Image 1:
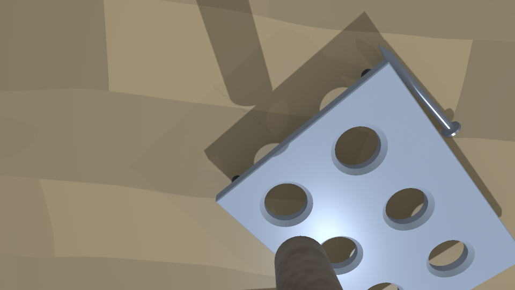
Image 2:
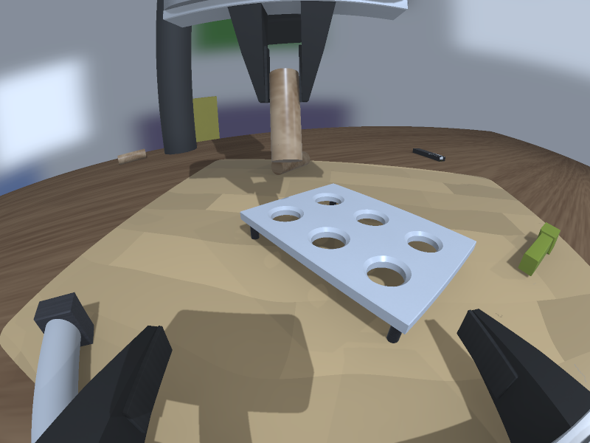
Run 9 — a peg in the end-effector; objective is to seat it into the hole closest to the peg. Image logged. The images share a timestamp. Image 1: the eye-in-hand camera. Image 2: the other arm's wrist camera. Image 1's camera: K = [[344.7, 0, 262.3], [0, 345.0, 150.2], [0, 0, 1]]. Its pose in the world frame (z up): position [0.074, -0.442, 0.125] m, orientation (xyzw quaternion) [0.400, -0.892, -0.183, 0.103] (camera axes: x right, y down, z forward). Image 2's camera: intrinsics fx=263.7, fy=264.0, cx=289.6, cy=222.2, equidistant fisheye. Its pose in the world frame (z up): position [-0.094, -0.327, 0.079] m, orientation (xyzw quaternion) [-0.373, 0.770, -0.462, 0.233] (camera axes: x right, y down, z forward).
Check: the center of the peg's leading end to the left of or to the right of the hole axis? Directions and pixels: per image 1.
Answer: Right
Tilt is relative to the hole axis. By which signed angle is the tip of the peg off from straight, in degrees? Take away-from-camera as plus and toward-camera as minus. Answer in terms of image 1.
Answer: +20°
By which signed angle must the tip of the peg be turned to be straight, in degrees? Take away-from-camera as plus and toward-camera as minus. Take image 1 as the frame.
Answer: -20°
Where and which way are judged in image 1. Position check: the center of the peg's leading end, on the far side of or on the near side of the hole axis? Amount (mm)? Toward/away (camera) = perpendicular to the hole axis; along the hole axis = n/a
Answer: Far side, 0.8 mm
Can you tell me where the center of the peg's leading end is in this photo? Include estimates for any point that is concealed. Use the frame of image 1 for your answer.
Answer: [300, 261]
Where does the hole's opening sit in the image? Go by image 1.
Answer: [286, 204]
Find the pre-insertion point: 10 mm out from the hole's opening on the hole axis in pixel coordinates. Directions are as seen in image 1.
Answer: [289, 220]
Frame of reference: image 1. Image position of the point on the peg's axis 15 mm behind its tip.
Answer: [306, 285]
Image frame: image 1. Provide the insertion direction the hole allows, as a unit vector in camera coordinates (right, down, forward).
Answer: [-0.04, -0.41, 0.91]
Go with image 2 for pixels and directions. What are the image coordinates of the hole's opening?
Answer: [285, 213]
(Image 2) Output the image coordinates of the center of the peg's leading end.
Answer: [286, 161]
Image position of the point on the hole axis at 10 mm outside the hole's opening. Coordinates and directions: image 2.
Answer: [285, 196]
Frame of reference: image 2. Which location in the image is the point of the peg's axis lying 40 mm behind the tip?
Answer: [284, 87]
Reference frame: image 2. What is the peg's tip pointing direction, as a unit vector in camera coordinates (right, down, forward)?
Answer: [0.04, 0.99, 0.13]
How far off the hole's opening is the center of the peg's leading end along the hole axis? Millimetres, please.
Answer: 29.6 mm
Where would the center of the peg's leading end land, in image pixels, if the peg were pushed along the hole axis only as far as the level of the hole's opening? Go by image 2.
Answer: [288, 213]
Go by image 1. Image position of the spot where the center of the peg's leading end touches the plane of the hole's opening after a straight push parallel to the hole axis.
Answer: [289, 206]
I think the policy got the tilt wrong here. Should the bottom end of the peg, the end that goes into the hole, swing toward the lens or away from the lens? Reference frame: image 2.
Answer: away
